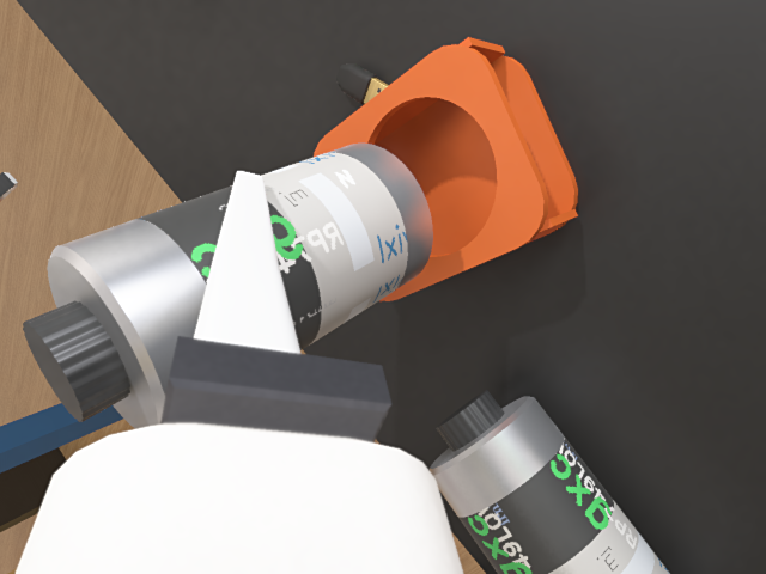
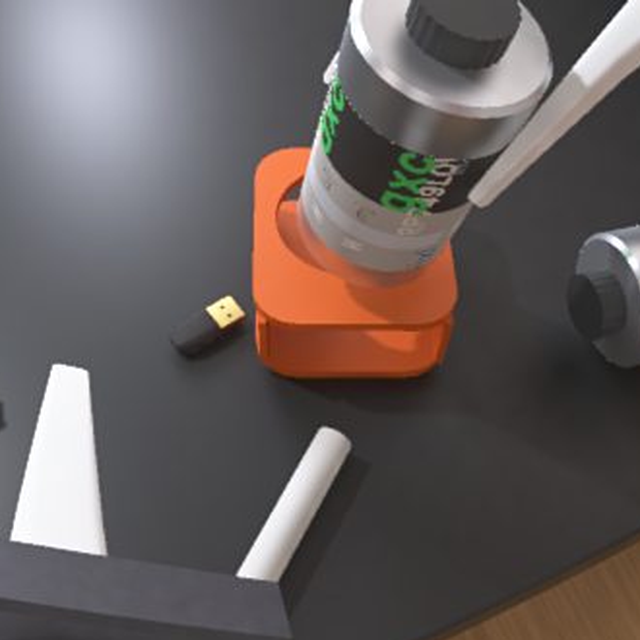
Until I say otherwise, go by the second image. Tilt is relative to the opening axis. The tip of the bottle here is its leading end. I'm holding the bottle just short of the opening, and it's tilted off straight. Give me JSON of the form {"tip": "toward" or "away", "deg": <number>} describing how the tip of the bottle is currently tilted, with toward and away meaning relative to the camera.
{"tip": "away", "deg": 11}
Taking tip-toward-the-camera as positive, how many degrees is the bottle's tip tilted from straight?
-11 degrees
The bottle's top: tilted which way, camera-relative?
Toward the camera.
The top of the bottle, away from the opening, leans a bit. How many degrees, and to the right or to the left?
9° to the right
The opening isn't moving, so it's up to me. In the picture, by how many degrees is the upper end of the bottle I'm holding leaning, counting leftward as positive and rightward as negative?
-9°
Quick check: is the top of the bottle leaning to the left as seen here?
No.
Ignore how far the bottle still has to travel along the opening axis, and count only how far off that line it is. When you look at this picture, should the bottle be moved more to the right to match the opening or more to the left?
left
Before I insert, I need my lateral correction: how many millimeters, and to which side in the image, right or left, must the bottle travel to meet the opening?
7.6 mm, left
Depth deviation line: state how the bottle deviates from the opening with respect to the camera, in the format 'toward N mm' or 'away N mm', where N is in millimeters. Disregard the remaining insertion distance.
toward 15.4 mm
